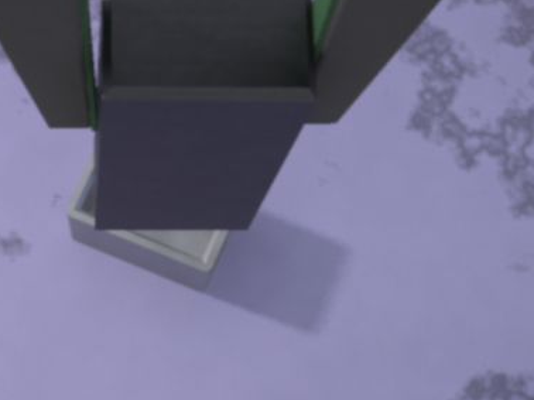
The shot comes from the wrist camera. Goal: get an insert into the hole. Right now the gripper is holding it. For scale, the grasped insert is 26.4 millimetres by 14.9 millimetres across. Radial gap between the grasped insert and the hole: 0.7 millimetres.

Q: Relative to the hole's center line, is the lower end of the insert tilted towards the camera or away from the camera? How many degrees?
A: Away, 1 degree
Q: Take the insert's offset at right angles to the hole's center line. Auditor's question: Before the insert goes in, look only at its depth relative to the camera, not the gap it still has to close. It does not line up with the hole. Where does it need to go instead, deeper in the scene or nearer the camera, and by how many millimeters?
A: Deeper in the scene, 12 mm
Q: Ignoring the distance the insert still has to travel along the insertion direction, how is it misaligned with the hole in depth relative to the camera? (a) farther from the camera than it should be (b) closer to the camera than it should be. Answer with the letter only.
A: b
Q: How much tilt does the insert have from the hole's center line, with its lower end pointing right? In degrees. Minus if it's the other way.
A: -3
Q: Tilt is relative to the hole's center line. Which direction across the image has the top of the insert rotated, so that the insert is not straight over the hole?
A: Right
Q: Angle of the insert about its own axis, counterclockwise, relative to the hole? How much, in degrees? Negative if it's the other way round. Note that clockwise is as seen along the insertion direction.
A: 24
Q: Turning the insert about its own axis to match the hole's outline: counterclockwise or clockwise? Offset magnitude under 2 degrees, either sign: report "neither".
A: Clockwise
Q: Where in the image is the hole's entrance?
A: (156, 198)
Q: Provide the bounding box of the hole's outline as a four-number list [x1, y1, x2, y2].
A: [79, 140, 232, 257]
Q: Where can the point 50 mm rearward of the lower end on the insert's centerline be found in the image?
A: (205, 54)
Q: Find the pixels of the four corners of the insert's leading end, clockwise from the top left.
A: (100, 157), (237, 157), (239, 226), (101, 225)
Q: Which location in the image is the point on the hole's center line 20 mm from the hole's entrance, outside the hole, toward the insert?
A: (158, 160)
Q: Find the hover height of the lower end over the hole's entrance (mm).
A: 34 mm
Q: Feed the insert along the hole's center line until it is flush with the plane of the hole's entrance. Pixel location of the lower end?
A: (164, 252)
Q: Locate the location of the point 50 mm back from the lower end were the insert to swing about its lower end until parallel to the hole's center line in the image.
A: (182, 44)
